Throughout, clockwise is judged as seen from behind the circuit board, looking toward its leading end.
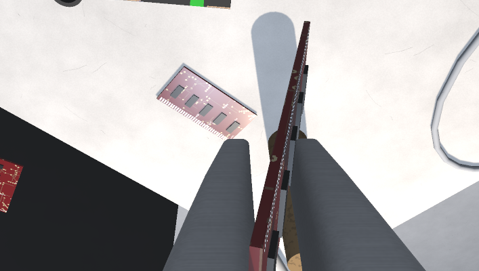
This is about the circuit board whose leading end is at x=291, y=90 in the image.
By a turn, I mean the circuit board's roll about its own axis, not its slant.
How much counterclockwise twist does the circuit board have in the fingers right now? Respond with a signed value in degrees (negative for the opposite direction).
13.7

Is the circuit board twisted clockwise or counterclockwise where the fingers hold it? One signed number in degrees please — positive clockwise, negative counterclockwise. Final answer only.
-13.7
